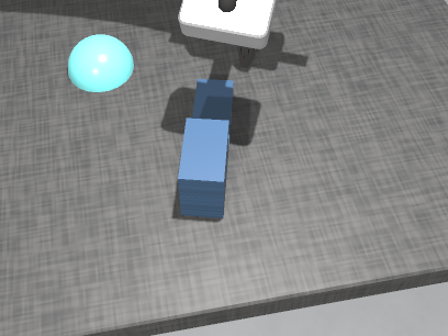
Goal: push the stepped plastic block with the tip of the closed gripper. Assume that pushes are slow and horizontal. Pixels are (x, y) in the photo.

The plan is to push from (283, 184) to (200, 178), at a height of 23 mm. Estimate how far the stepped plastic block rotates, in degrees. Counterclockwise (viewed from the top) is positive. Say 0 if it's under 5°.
-21
